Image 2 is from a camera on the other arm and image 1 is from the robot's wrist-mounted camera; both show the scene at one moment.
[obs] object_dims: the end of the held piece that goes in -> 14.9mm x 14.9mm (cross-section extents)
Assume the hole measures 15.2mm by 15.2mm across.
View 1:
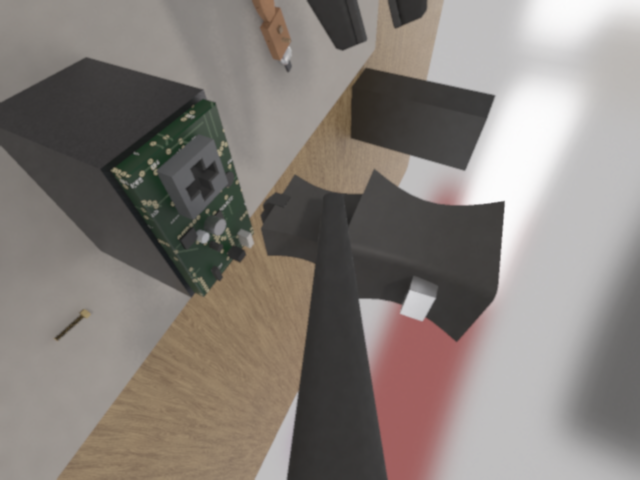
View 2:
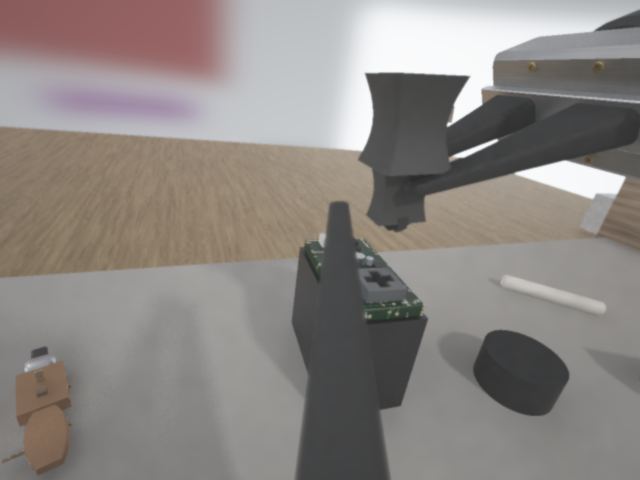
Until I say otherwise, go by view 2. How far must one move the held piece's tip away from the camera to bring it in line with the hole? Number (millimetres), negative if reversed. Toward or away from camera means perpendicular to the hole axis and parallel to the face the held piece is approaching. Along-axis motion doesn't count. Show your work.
View 2: tip at (394, 229), hole at (379, 278)
View 1: tip at (265, 209), hole at (203, 180)
Let g be the gap along the axis, d the offset away from view 2's camera, and s the offset to the right in view 2
s ≈ 1.7 mm
In view 2 it looks 25.2 mm out along the axis: 0.87 g + 0.49 d = 25.2
In view 1 it looks 1.8 mm across the axis (down is positive): 0.92 d + 0.38 s = 1.8
Solving: g = 28.3 mm, d = 1.3 mm
=> -1.3
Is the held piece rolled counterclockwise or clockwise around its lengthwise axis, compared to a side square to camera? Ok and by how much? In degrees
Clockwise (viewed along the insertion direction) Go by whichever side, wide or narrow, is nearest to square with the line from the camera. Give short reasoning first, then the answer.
Across its tip, its midline runs from (387, 229) to (400, 228)
Square to the camera, that would run from (386, 228) to (401, 230)
So it's rolled about 30° counterclockwise
=> counterclockwise, 30°
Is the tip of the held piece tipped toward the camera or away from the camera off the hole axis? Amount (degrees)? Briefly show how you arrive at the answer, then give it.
If it were straight, the held piece would be seen about 69° from end-on
It's seen about 67° from end-on
Its rear end leans 69 - 67 = 2° toward the camera, so its tip points away from the camera
=> away, 2°
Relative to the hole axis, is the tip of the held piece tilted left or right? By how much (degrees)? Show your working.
Tip at (394, 229)
50 mm back along its center line: (408, 123)
If it were straight, that would be at (418, 123)
The difference has a component of 10.3 px left
At about 2.36 px/mm, that's 10.3 / 2.36 = 4.4 mm
Its rear end leans asin(4.4 / 50) = 5° that way, so its tip points right
=> right, 5°
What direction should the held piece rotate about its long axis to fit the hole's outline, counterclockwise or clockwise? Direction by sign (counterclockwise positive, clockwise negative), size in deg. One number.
0
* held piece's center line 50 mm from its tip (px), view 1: (413, 253)
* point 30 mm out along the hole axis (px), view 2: (391, 226)
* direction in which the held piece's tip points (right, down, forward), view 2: [-0.03, 0.91, 0.42]
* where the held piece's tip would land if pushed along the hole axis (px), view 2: (382, 278)
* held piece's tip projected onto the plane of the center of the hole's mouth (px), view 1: (199, 184)
